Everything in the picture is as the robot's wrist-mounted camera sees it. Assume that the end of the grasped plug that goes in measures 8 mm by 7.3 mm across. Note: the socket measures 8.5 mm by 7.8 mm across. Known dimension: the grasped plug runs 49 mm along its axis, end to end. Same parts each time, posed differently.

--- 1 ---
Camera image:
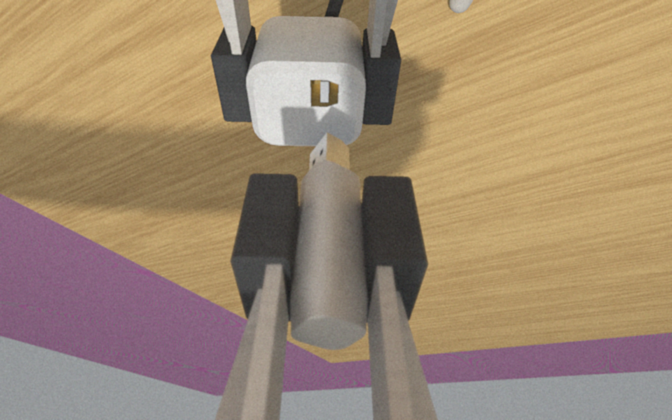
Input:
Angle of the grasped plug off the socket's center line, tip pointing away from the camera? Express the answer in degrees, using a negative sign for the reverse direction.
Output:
2
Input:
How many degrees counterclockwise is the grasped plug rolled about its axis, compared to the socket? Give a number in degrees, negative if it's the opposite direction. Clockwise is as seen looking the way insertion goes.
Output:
-31
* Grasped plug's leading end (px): [330, 149]
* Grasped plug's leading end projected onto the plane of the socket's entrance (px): [331, 105]
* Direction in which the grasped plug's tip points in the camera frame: [0.01, -0.72, 0.69]

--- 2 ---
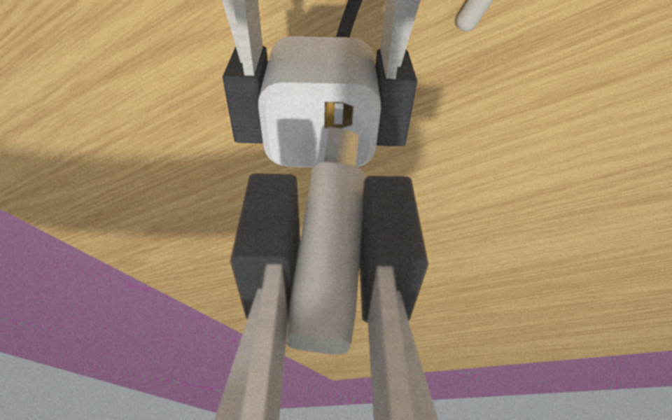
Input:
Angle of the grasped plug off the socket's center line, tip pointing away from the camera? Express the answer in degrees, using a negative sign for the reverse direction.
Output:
-9
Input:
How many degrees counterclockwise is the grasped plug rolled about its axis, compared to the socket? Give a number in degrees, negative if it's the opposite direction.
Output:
-6
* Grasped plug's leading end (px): [342, 140]
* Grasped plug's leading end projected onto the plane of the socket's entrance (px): [341, 111]
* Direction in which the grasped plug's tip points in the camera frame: [0.10, -0.82, 0.56]

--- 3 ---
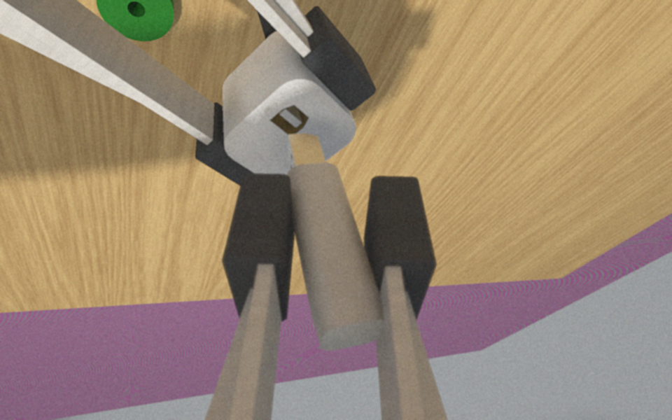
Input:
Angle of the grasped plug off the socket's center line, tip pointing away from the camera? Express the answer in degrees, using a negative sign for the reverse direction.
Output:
-2
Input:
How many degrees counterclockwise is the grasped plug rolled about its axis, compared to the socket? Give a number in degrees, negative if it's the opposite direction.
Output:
-44
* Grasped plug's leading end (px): [302, 145]
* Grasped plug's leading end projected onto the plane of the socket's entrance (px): [296, 117]
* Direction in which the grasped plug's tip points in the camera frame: [-0.22, -0.76, 0.62]

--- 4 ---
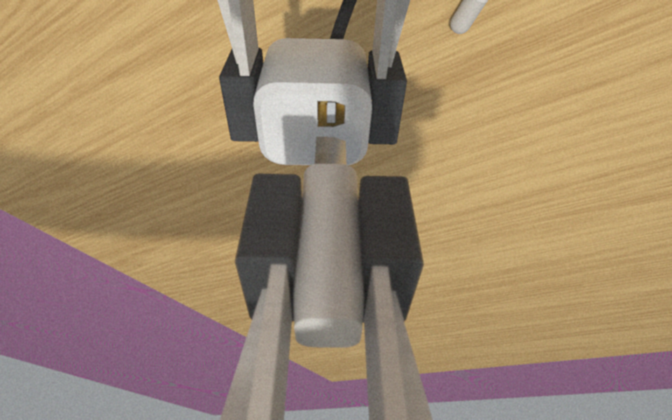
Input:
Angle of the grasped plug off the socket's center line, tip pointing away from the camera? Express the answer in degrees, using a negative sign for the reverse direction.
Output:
0
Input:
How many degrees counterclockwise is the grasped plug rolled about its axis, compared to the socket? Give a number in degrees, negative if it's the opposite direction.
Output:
0
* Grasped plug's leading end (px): [330, 149]
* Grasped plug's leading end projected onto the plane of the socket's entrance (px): [331, 114]
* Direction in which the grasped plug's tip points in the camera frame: [0.01, -0.72, 0.69]

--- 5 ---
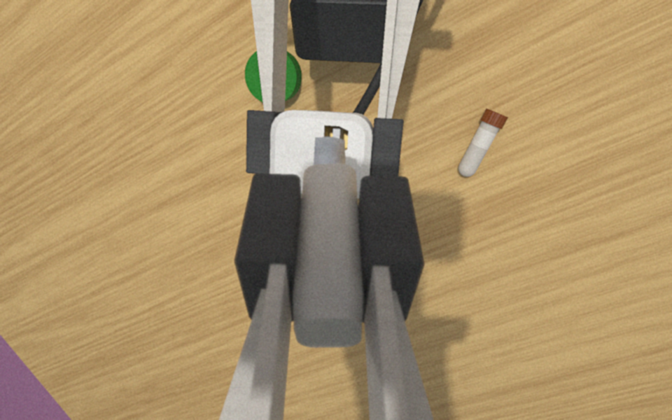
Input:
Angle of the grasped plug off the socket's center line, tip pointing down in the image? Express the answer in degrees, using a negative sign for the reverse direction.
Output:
-32
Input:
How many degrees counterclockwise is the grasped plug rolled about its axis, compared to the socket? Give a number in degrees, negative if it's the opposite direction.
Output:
4
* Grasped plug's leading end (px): [330, 149]
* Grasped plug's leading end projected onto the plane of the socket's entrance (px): [341, 141]
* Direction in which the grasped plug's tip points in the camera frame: [0.01, -0.72, 0.69]

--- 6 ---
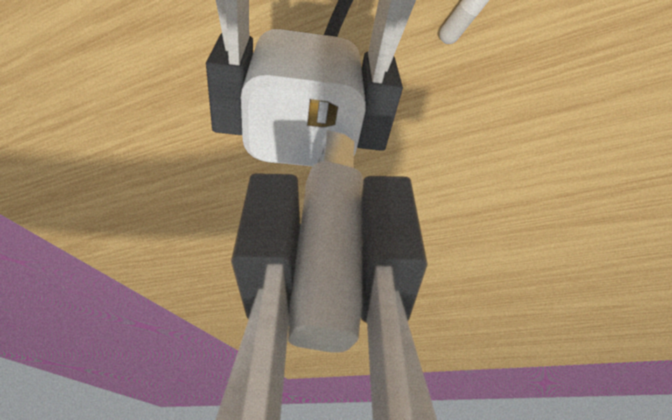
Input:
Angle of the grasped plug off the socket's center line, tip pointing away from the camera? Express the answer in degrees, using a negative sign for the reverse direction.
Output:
-4
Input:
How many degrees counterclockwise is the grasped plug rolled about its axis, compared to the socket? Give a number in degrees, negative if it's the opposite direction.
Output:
-10
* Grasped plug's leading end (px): [336, 144]
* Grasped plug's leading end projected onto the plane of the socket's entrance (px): [336, 117]
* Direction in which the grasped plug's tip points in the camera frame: [0.06, -0.77, 0.63]

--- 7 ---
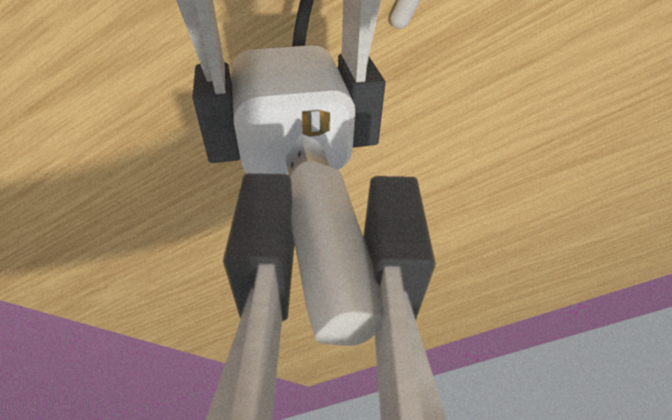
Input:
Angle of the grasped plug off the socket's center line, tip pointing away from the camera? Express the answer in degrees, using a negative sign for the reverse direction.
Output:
0
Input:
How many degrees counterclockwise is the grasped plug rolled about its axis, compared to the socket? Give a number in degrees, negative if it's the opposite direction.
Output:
-32
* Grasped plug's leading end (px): [305, 150]
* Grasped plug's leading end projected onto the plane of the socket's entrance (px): [298, 124]
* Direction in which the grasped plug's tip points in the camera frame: [-0.20, -0.70, 0.68]

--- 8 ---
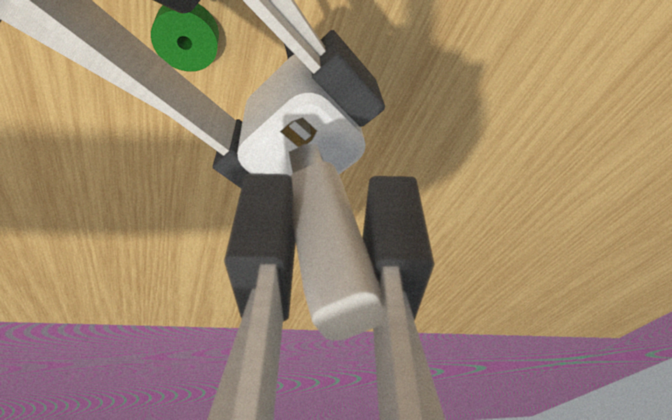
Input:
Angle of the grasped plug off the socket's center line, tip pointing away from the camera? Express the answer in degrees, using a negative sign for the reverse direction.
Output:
4
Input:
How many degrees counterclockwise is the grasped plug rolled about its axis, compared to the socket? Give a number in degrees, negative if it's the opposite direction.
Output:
-20
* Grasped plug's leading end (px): [307, 157]
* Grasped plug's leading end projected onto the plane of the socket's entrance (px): [306, 131]
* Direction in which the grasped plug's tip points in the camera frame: [-0.18, -0.62, 0.76]
